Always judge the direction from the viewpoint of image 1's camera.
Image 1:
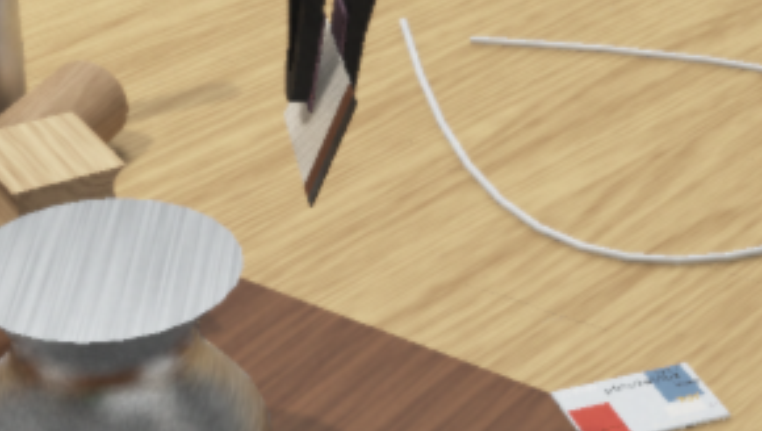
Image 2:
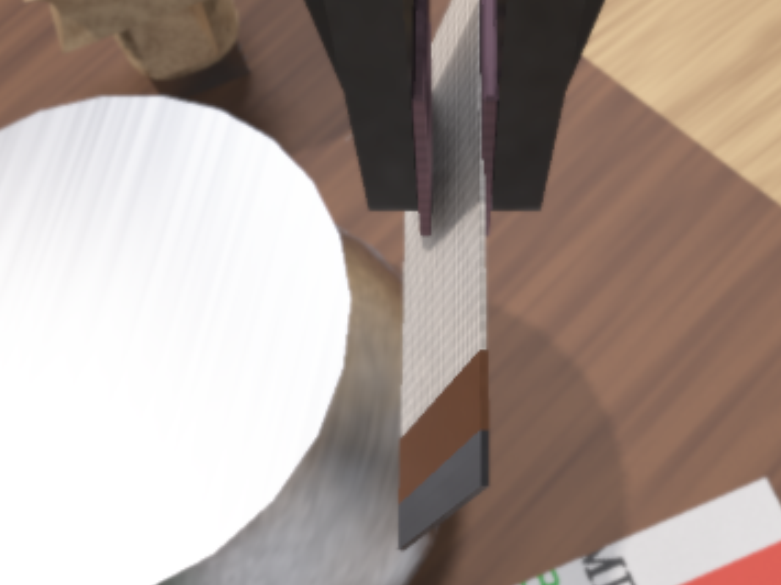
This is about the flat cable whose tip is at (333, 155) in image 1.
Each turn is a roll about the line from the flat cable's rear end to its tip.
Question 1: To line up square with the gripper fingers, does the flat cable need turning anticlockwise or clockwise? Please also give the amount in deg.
anticlockwise, 14°
